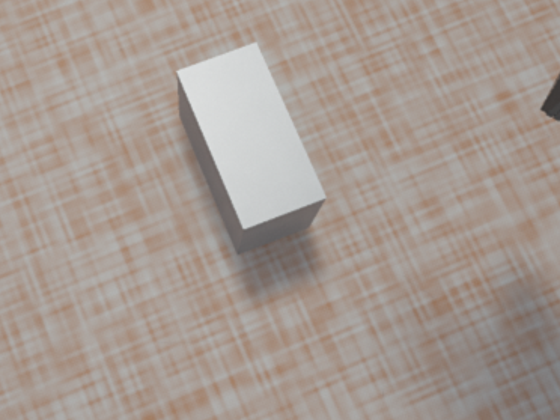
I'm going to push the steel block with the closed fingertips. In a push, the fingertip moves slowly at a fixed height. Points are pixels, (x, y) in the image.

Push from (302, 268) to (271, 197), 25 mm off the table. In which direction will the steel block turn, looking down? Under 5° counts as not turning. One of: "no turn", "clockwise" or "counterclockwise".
no turn
